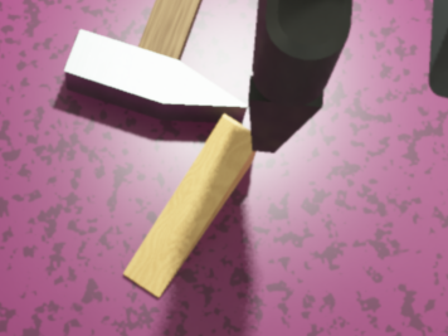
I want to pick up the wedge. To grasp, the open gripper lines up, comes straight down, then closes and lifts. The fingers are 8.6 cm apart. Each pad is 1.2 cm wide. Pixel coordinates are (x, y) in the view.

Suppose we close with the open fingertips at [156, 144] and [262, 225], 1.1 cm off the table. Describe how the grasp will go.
It's held firmly, and lifts cleanly.
